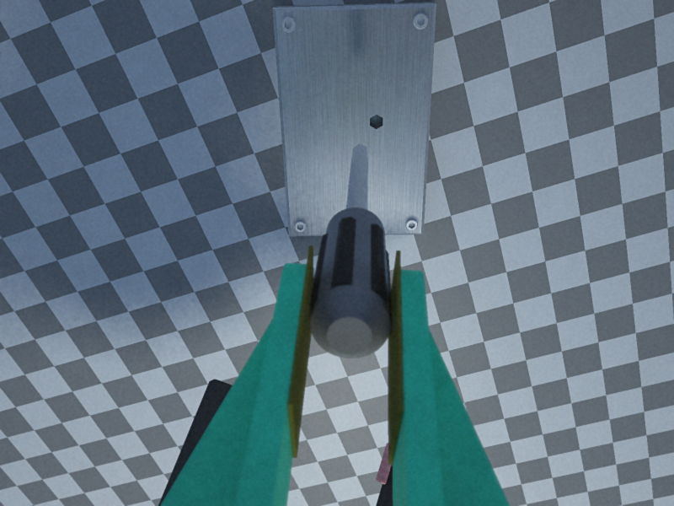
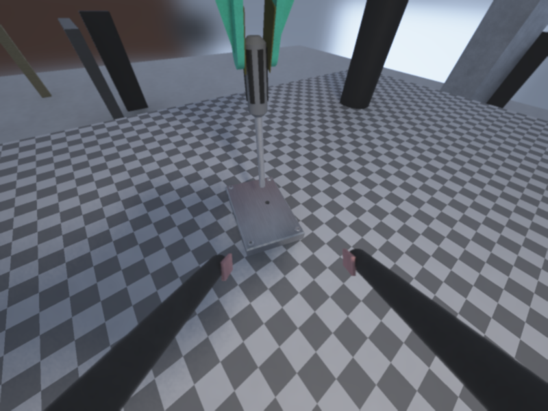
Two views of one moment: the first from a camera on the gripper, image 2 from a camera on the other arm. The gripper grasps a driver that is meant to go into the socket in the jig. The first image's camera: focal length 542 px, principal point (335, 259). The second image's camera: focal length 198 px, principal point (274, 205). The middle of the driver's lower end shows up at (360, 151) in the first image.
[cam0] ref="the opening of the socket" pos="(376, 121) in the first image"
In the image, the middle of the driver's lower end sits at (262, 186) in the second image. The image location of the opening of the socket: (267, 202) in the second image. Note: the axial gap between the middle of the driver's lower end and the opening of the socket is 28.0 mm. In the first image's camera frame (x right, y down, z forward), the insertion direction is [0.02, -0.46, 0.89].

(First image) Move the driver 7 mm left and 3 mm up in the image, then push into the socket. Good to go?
Not yet. That move goes the wrong way. Tilt the driver's tail end 2 degrees right, pivoting on its leading end. Roll it 5 degrees clockwise, as seen from its tail end. Shift the driver 7 mm right and 3 mm up in the image. Then push it straight in.
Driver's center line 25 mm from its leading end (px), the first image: (358, 173)
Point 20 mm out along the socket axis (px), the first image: (379, 135)
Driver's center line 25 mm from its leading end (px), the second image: (261, 164)
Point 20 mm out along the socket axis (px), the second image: (267, 188)
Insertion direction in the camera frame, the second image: [-0.04, 0.68, 0.74]
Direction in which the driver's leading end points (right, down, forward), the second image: [0.00, 0.68, 0.74]
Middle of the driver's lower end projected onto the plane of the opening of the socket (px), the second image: (262, 206)
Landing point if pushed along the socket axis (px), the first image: (358, 130)
